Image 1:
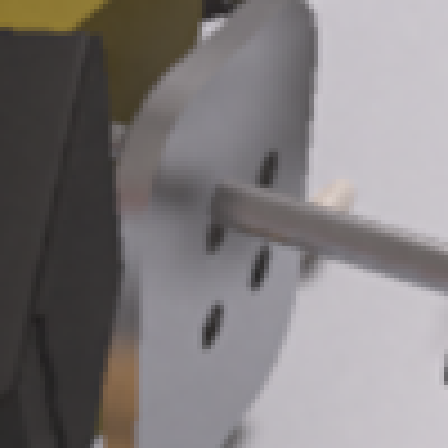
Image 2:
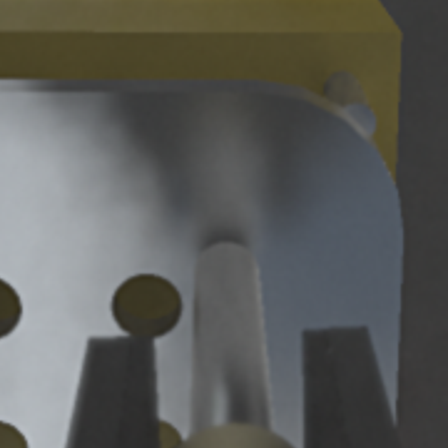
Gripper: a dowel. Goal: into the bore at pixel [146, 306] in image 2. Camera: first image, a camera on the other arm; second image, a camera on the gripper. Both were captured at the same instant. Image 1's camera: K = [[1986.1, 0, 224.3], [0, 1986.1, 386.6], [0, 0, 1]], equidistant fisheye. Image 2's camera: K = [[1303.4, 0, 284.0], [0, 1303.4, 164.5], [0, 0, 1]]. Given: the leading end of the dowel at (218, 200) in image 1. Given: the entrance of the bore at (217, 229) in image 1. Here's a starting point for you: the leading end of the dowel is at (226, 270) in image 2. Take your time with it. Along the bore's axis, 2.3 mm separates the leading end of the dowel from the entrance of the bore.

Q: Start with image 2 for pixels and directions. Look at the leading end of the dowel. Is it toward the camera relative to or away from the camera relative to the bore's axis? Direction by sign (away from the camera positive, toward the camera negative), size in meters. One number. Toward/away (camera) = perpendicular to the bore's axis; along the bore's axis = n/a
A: -0.0060
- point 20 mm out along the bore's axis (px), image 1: (331, 264)
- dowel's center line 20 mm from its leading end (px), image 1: (335, 235)
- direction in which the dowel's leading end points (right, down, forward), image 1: [-0.90, -0.30, 0.31]
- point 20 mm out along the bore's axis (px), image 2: (138, 381)
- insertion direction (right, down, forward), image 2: [-0.06, -0.30, 0.95]
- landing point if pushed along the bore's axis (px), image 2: (226, 263)
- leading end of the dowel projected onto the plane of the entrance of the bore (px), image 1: (205, 196)
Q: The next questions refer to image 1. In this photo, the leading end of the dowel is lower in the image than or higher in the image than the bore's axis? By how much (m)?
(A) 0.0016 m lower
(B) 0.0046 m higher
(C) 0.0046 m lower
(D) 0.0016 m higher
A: B
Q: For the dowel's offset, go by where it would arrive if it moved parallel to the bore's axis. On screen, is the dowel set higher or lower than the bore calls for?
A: higher
